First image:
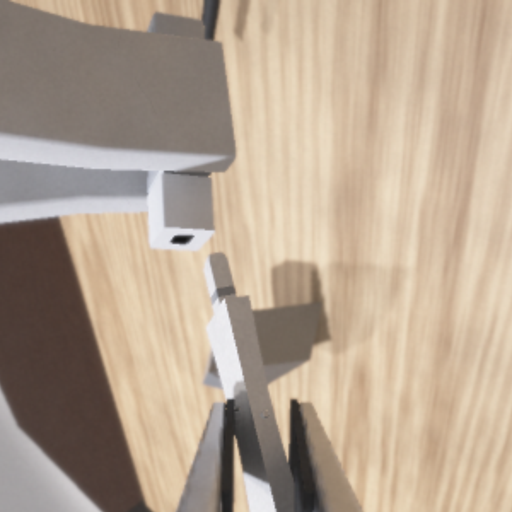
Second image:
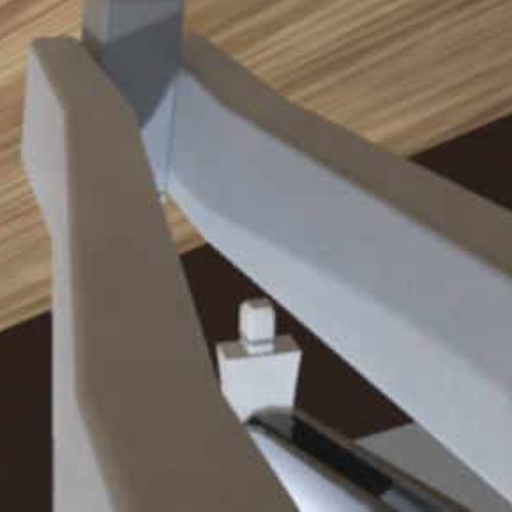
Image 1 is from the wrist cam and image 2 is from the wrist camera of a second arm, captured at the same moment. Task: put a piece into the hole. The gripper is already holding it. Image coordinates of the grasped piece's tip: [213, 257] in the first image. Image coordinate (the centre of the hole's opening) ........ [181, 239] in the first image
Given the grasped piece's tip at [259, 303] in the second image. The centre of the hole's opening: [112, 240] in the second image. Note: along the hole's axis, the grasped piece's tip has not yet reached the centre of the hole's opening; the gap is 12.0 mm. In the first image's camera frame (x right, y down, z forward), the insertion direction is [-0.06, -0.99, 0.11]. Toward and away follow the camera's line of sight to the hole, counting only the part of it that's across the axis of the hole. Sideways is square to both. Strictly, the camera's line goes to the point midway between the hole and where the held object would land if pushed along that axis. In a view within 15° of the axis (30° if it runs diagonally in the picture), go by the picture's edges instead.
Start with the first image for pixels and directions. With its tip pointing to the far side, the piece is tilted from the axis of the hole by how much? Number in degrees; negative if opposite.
7
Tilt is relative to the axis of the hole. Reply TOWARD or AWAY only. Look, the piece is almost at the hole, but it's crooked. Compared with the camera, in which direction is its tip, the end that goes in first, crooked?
AWAY
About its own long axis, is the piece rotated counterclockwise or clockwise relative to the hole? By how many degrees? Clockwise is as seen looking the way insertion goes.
Counterclockwise, 3°
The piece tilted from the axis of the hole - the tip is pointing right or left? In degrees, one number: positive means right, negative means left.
-10
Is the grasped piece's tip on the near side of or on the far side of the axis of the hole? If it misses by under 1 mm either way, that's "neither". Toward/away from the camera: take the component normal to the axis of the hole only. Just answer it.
Near side
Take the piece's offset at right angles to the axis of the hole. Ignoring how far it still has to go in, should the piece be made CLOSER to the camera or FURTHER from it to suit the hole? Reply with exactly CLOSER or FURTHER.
FURTHER
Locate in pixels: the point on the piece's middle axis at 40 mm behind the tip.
[269, 488]
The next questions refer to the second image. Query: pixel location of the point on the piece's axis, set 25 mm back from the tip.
[256, 409]
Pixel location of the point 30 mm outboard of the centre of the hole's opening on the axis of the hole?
[100, 388]
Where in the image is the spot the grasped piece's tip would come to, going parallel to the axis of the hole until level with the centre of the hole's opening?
[267, 242]
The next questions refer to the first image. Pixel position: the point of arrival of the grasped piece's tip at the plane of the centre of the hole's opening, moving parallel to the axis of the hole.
[209, 188]
